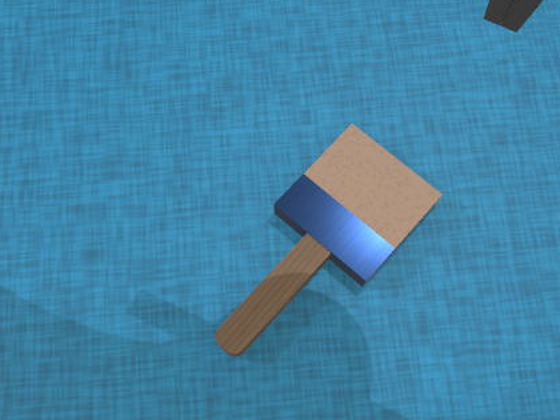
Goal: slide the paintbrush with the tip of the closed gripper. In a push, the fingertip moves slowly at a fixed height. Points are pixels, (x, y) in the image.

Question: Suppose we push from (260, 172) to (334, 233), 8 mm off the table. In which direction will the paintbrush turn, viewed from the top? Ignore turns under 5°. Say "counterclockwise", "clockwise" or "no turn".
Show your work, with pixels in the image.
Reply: In the image, it goes mostly right.
The center of mass is at (332, 230).
The push's line passes through the center of mass.
Pushing right, through the center of mass, slides it with almost no turn.
Answer: no turn
